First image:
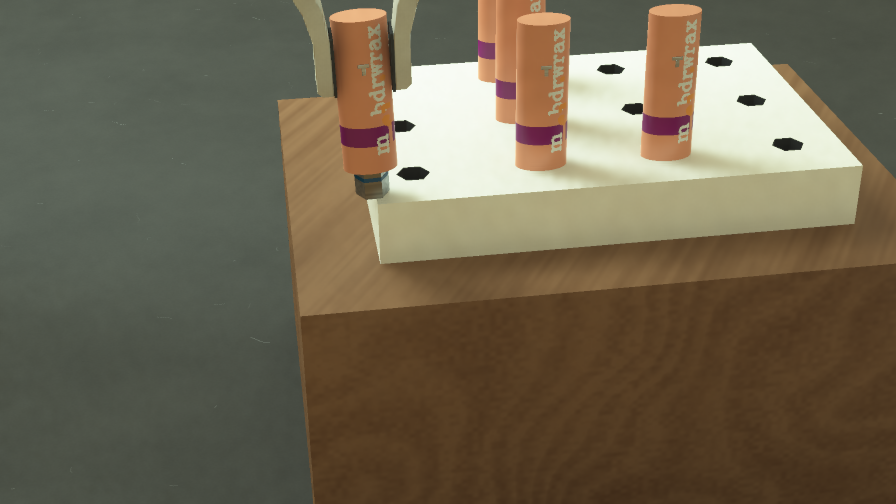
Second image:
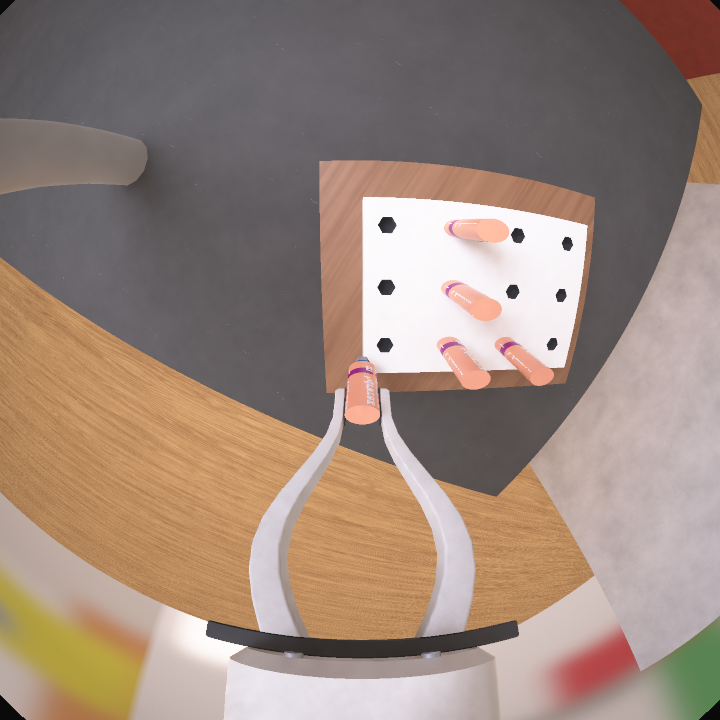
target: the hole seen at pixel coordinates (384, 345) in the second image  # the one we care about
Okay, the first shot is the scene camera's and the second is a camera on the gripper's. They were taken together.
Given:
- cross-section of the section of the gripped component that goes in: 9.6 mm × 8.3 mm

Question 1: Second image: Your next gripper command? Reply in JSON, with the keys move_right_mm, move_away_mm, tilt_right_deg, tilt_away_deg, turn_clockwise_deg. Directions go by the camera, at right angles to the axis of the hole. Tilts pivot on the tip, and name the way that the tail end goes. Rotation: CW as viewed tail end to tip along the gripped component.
{"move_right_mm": 14.4, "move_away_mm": -8.2, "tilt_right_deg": 2, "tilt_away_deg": 0, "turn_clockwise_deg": 0}
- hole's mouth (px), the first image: (413, 173)
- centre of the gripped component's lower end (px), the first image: (372, 192)
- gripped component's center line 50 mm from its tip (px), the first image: (358, 24)
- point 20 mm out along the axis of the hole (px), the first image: (411, 109)
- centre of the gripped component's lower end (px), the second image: (362, 363)
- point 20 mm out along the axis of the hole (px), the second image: (389, 359)
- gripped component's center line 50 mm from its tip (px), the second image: (362, 411)
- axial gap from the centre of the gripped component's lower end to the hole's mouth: 0.0003 m
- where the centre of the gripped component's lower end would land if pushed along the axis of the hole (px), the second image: (362, 362)
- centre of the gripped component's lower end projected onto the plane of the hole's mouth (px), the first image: (373, 193)
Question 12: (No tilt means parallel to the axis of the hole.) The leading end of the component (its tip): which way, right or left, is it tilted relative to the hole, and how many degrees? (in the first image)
Right, 2.0°
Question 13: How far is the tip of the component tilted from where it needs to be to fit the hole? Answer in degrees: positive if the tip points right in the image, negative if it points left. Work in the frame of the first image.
+2.0°
